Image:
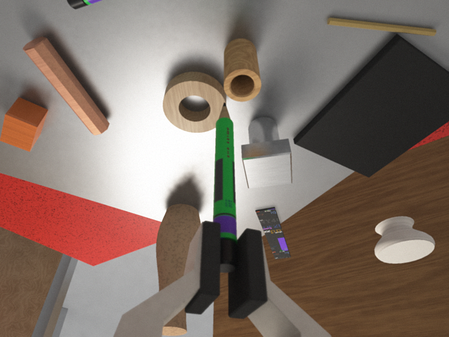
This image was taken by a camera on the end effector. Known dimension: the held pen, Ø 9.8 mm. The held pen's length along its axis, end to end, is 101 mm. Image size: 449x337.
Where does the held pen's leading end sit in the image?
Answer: (224, 103)

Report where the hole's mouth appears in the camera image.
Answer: (242, 86)

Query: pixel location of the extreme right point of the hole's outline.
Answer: (254, 85)

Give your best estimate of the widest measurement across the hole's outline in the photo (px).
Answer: 24

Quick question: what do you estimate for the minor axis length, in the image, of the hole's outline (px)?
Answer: 21

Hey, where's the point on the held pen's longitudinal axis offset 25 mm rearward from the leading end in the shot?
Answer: (224, 131)

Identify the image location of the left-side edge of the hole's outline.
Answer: (230, 86)

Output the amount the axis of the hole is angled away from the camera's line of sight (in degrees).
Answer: 33

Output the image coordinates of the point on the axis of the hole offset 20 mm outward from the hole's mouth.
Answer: (243, 105)

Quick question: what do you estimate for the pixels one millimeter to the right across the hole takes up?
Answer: 1.6

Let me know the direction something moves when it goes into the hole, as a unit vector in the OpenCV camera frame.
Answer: [0.00, -0.74, 0.67]

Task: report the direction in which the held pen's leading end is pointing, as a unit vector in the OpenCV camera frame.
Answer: [0.00, -0.74, 0.67]

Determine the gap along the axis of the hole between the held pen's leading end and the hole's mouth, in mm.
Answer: 13.2

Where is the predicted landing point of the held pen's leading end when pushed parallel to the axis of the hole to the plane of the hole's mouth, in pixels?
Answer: (224, 90)

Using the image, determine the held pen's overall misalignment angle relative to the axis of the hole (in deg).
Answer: 0
